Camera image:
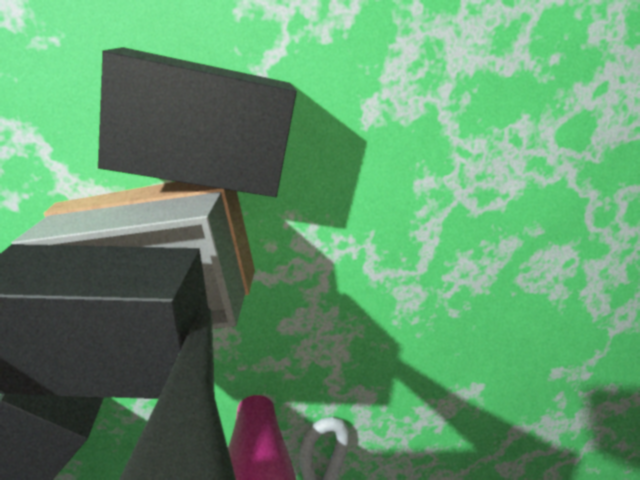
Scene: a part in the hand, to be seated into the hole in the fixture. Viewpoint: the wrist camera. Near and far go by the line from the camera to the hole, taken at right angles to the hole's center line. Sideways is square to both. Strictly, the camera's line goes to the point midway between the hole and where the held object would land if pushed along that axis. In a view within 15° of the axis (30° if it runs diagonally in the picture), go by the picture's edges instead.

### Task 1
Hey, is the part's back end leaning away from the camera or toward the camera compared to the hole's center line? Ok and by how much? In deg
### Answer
5° away

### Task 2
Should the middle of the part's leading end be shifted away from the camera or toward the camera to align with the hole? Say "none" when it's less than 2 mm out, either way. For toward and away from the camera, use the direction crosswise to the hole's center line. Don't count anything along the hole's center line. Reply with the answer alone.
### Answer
none

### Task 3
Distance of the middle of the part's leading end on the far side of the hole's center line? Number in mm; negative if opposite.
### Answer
+1

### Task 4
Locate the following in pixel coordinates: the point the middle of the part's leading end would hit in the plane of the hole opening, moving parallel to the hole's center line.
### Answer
(122, 287)

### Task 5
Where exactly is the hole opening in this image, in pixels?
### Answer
(128, 286)

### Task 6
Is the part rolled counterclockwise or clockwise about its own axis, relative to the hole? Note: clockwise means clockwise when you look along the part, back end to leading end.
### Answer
clockwise

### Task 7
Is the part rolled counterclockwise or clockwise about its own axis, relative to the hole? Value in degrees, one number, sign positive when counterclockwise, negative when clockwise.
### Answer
-8

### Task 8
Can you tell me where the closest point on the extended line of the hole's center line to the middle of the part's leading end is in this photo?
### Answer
(123, 293)

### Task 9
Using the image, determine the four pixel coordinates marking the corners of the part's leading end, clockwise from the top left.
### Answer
(14, 244), (199, 248), (212, 338), (46, 333)

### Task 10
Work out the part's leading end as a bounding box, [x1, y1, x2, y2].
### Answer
[14, 244, 212, 338]

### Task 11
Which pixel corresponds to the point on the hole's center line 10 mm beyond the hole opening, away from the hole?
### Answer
(116, 303)

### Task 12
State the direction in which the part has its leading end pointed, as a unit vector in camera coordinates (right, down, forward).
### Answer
[0.05, -0.49, 0.87]

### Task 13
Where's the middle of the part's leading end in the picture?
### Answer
(117, 293)
